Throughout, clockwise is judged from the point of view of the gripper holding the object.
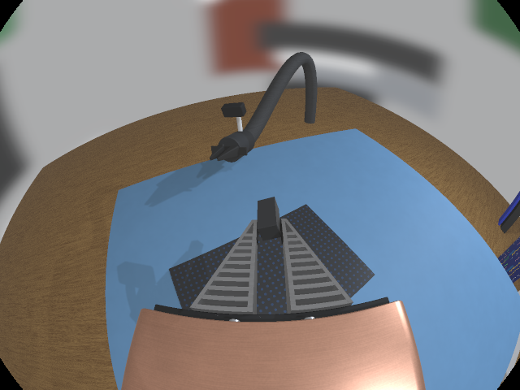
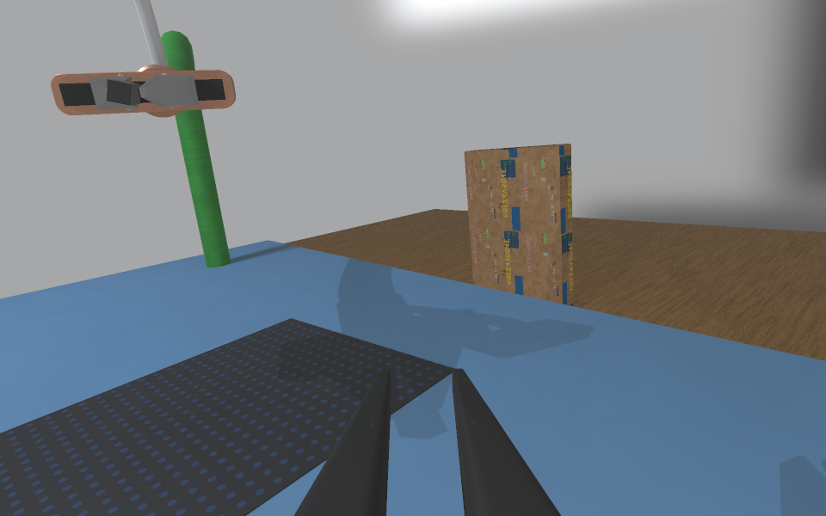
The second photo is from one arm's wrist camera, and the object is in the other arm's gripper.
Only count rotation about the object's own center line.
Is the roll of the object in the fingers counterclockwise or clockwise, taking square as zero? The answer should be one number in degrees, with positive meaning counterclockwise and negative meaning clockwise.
15
